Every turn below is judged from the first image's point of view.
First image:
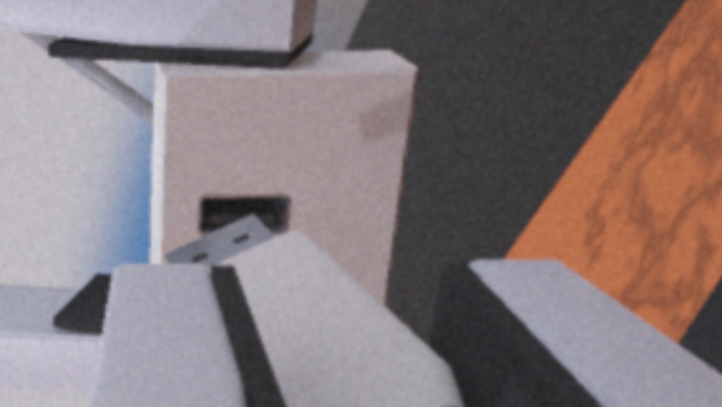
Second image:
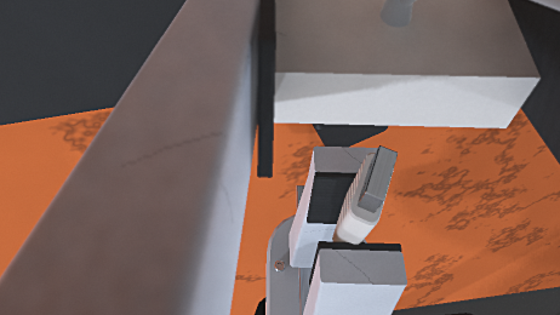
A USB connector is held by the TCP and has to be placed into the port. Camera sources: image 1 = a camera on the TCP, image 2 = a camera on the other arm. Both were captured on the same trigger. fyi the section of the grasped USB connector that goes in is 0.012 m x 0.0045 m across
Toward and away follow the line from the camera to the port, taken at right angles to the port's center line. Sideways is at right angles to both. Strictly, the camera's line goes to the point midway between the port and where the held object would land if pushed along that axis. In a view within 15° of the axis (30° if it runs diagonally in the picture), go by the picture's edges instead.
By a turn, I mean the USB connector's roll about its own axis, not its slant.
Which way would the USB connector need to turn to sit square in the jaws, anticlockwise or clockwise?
Clockwise
